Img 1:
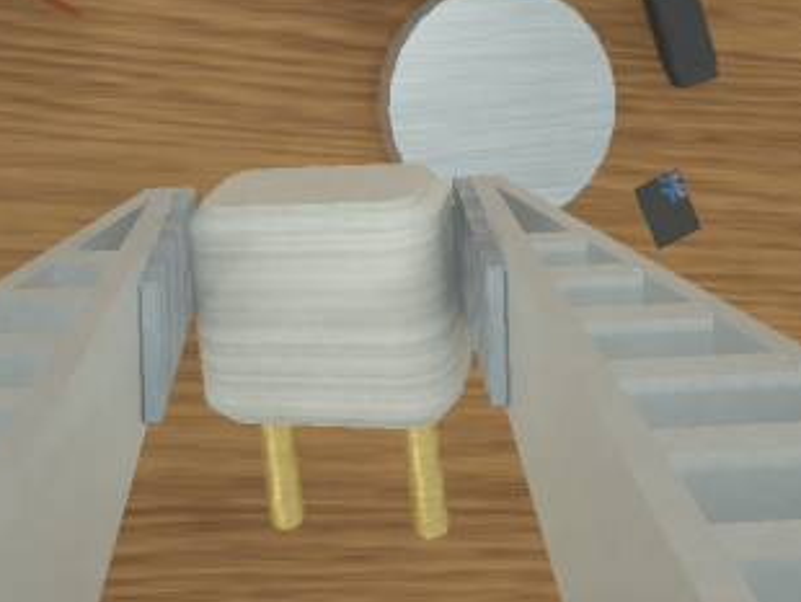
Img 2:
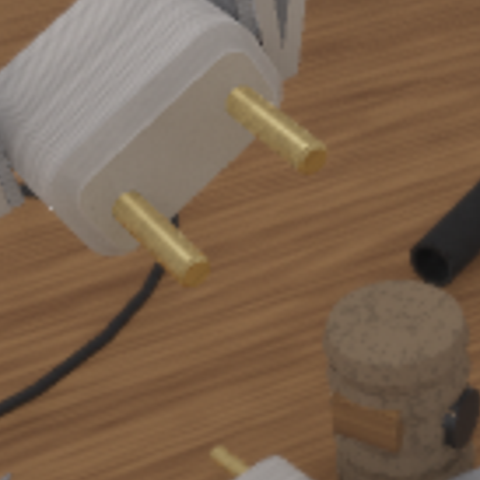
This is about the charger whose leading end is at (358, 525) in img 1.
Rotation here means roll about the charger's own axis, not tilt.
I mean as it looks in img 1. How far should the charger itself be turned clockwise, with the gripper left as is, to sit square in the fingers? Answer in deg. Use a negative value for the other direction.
-18
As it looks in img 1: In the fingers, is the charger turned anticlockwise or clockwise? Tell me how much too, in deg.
clockwise, 18°
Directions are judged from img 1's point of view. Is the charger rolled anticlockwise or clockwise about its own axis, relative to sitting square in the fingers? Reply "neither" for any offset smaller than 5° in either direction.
clockwise
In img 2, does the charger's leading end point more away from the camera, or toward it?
toward
